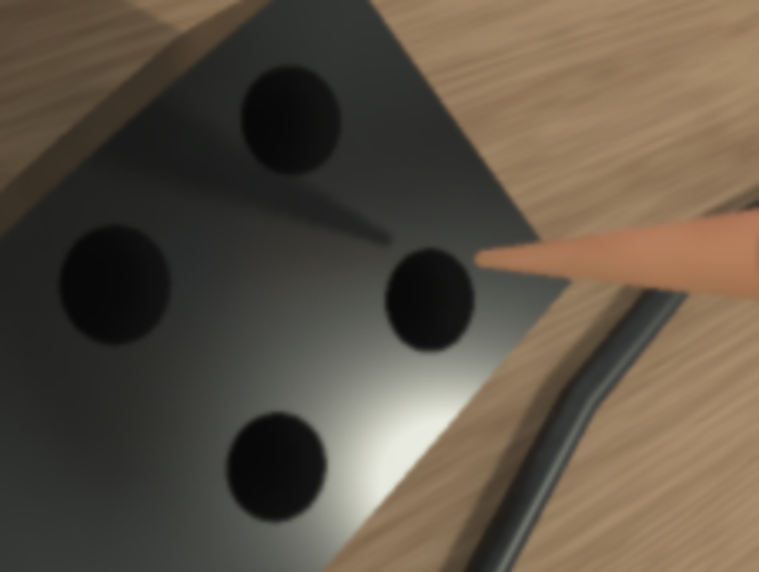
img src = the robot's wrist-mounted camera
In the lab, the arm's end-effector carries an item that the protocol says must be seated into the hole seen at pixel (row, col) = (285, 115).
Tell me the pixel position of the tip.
[481, 259]
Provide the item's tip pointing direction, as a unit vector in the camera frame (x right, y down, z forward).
[-0.68, 0.00, 0.74]
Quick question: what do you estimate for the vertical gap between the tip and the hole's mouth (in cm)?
1.0
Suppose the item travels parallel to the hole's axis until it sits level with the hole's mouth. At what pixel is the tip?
[434, 260]
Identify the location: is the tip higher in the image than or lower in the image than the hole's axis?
higher
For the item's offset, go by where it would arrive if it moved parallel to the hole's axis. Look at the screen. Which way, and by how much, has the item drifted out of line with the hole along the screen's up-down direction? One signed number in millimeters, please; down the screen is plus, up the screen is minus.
-2 mm
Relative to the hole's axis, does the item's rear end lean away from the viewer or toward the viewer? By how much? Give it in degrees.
1° away
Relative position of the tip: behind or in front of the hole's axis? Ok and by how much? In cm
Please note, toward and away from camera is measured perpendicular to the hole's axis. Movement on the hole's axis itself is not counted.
3.6 cm behind
